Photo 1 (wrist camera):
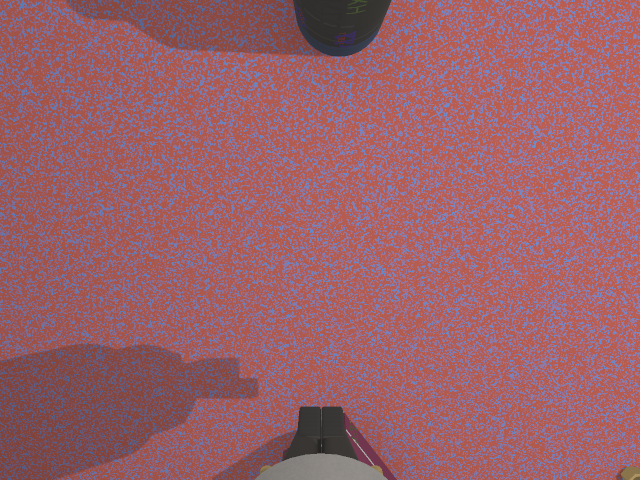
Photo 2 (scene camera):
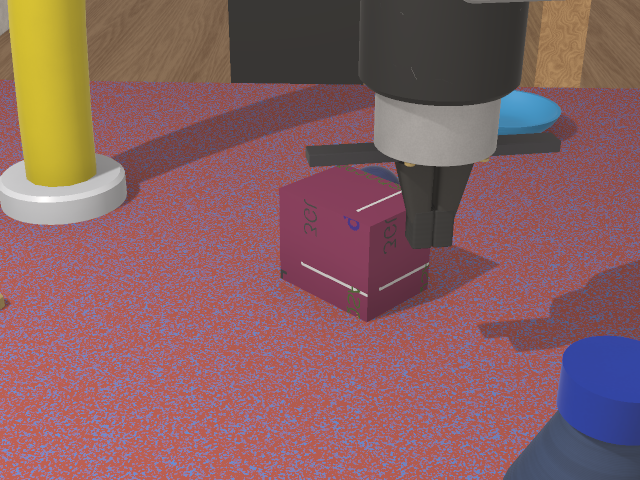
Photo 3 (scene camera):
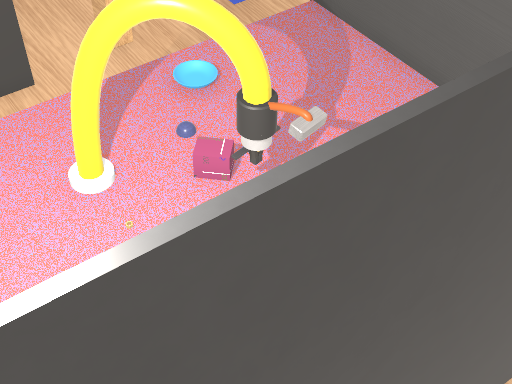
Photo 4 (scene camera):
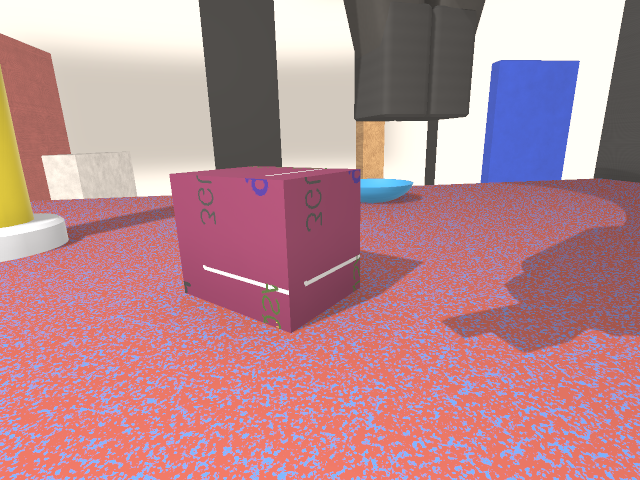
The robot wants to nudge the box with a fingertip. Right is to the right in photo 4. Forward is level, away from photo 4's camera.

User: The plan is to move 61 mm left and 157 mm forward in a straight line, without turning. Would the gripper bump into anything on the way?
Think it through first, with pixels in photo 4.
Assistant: Path of the gripper's tip: [408, 119] to [256, 136]
Height above the table: 79 mm to 79 mm
Nothing is in the way.
Answer: No.
